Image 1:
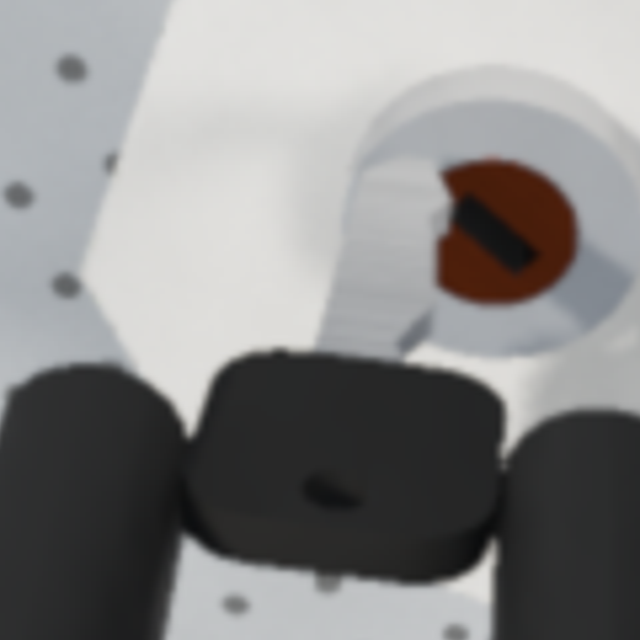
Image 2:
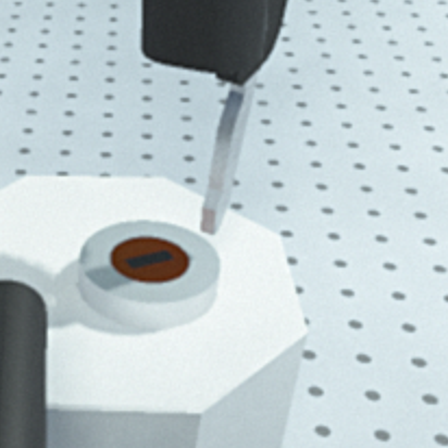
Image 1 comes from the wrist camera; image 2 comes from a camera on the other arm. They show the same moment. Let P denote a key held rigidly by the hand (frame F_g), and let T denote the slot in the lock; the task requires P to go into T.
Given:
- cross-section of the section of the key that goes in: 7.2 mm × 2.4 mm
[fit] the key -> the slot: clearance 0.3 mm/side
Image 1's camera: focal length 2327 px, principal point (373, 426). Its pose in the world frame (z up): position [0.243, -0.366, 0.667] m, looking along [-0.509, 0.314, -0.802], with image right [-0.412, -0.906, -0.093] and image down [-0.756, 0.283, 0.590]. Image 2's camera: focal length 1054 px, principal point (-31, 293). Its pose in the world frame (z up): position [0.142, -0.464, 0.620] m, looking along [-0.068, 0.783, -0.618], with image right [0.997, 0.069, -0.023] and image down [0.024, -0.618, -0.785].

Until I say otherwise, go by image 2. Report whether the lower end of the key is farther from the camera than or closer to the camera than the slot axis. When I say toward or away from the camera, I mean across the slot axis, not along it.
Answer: Farther
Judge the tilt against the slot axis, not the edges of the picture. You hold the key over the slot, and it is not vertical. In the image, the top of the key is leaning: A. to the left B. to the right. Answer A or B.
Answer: B
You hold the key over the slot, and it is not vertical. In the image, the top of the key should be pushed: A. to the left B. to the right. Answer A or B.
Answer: A
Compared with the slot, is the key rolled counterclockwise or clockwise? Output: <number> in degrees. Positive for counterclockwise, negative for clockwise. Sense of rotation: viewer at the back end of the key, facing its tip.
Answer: +39.0
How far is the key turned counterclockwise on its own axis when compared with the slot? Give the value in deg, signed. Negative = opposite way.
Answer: +39.0
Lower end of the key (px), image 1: (415, 173)
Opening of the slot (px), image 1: (492, 234)
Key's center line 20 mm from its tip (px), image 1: (382, 311)
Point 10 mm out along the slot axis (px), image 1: (485, 306)
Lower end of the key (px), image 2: (209, 230)
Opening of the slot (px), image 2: (149, 259)
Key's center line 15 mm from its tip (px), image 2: (226, 150)
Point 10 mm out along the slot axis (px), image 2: (154, 208)
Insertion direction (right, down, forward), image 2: [0.02, 0.79, 0.62]
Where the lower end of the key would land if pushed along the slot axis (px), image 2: (205, 253)
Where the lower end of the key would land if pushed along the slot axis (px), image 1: (420, 141)
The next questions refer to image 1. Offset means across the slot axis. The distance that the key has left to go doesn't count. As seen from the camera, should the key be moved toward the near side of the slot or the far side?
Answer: far
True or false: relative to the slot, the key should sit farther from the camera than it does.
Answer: True
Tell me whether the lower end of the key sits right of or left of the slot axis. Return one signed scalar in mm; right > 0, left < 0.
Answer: -6.3
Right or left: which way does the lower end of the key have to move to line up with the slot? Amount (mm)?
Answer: 6.3 mm right
